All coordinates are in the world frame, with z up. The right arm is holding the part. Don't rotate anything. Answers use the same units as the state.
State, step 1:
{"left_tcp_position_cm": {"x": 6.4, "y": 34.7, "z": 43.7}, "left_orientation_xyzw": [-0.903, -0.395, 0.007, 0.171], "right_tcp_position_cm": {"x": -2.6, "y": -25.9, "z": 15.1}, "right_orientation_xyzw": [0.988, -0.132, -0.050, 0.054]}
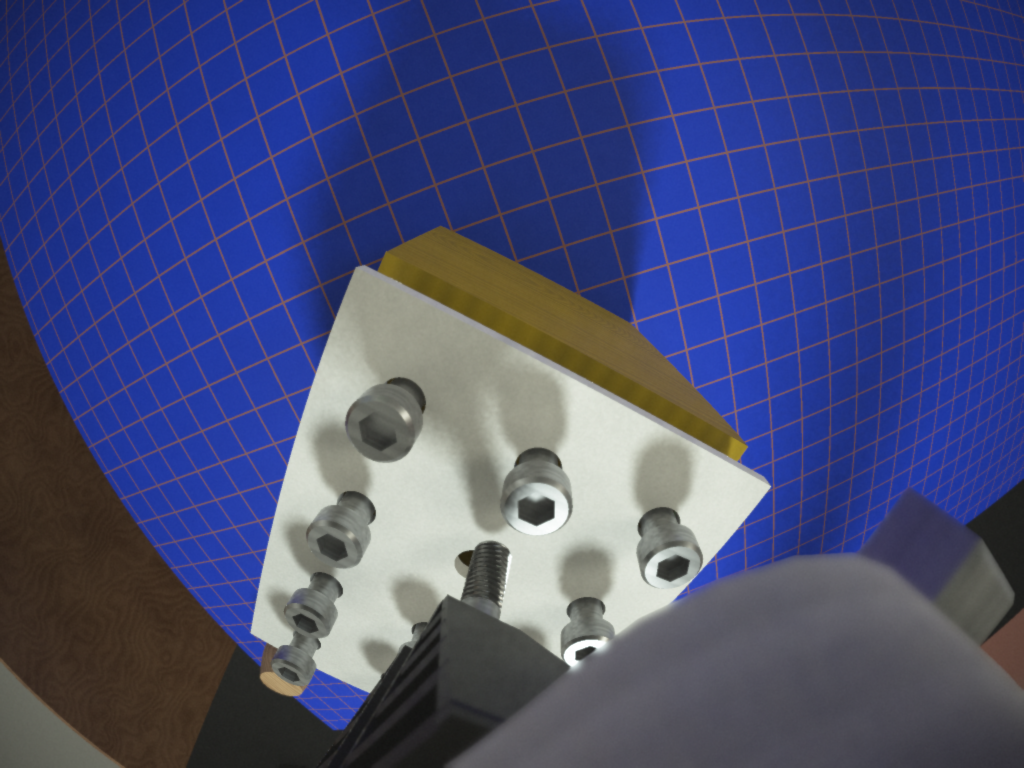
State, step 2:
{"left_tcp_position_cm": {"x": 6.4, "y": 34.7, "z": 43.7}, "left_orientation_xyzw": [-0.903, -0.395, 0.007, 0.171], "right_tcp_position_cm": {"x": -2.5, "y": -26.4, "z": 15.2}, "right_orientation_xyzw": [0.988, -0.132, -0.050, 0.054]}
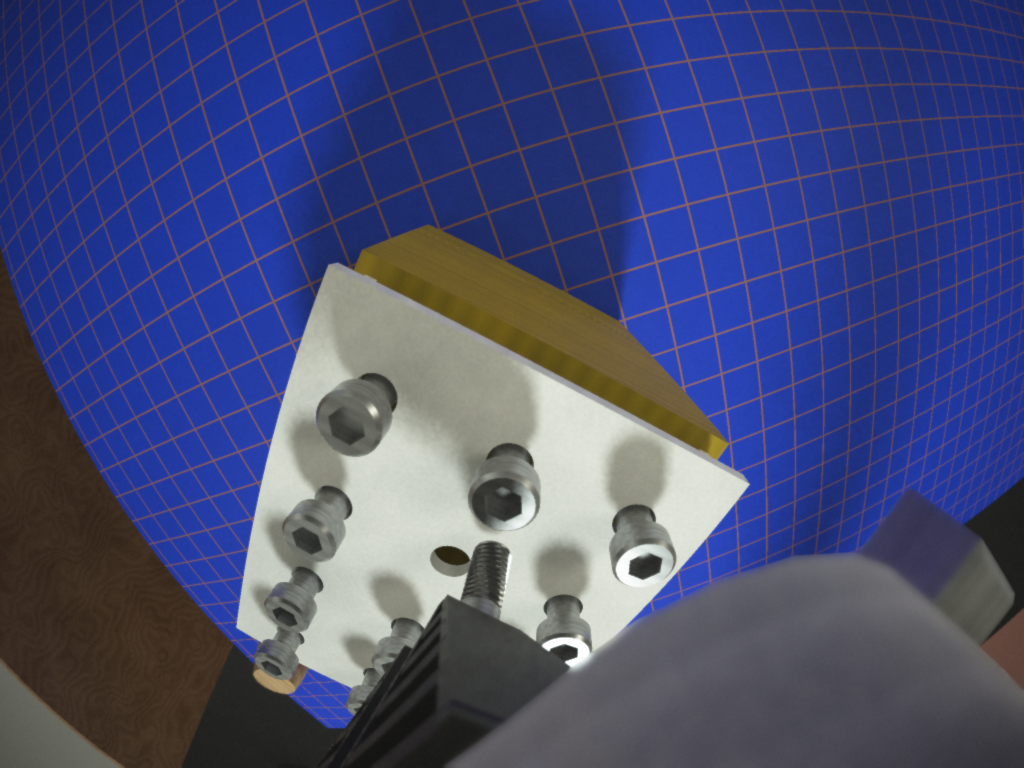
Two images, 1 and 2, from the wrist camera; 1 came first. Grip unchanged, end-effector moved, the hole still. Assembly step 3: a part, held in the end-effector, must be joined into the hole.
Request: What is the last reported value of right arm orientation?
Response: [0.988, -0.132, -0.050, 0.054]

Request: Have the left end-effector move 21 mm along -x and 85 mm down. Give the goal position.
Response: {"x": 4.3, "y": 34.7, "z": 35.2}
